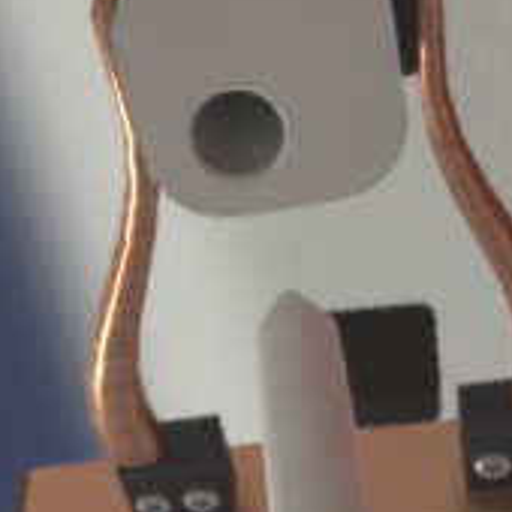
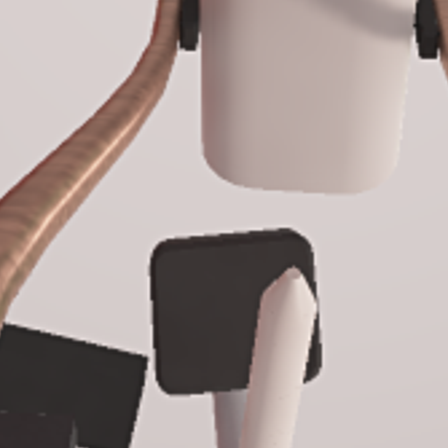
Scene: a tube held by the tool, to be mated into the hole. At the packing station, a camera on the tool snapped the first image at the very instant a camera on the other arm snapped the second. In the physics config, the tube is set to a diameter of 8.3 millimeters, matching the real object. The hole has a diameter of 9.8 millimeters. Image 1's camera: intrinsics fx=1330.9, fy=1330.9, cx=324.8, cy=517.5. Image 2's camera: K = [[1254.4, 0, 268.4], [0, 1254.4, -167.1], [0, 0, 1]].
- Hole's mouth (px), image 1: [238, 136]
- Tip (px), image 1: [290, 297]
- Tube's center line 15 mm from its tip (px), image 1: [302, 386]
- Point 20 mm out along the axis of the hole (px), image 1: [232, 233]
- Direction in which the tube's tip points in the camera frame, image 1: [-0.09, -0.66, 0.74]
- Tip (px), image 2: [293, 273]
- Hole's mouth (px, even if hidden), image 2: [325, 142]
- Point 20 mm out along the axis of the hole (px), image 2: [319, 232]
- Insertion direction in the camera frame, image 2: [0.02, -0.83, -0.56]
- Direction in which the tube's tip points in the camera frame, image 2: [0.09, -0.83, -0.55]
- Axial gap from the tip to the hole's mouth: 16.8 mm
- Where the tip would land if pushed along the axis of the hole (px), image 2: [297, 196]
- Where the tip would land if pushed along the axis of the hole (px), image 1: [289, 214]
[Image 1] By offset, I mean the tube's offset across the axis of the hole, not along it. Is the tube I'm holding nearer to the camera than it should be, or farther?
It's farther than it should be.
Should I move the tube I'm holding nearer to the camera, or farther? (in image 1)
I should move it nearer.
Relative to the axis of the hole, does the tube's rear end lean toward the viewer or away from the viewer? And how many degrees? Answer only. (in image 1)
0 deg
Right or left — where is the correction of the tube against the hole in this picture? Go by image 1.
Left
